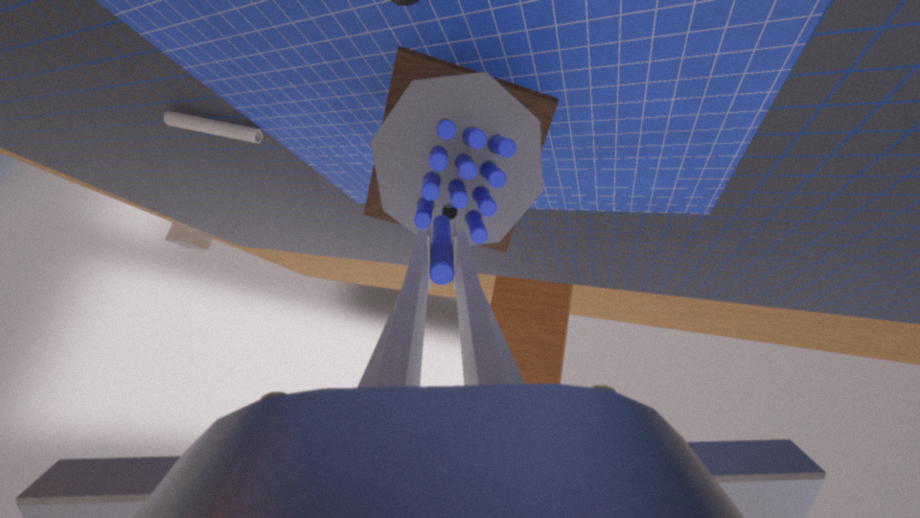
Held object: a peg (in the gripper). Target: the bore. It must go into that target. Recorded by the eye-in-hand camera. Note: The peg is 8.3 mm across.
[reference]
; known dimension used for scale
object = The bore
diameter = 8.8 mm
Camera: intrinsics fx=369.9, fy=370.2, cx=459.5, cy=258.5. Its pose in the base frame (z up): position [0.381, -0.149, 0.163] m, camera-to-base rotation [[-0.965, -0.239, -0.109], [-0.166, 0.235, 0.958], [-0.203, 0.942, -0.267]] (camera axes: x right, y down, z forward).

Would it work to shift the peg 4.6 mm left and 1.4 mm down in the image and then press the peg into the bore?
No. That move goes the wrong way. Shift the peg 4.6 mm right and 1.4 mm down in the image. Then push it straight in.

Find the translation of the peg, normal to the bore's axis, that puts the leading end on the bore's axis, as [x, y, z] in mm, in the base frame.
[-4.7, 0.2, 0.0]

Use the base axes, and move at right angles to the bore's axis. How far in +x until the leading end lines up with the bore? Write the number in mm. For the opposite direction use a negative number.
-4.7

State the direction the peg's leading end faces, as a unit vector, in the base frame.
[0.03, 0.82, -0.57]

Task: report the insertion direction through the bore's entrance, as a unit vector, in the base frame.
[0.03, 0.82, -0.57]
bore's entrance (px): (449,211)
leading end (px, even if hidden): (441,222)
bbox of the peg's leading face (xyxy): [434, 216, 448, 229]
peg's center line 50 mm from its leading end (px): (441,258)
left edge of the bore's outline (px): (442,211)
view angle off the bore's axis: 13°
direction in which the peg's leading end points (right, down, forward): [-0.05, -0.35, 0.94]
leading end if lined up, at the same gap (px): (451,225)
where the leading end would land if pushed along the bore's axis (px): (441,209)
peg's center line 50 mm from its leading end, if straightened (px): (441,258)
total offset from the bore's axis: 4.8 mm
